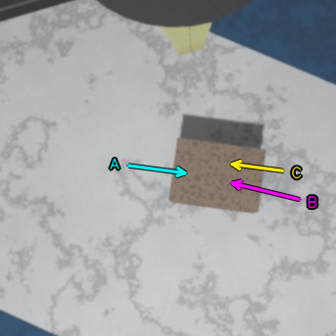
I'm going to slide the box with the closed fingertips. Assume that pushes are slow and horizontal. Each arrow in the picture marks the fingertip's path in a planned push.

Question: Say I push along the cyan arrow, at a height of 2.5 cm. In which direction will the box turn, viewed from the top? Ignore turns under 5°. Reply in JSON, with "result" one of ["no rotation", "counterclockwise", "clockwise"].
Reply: {"result": "no rotation"}
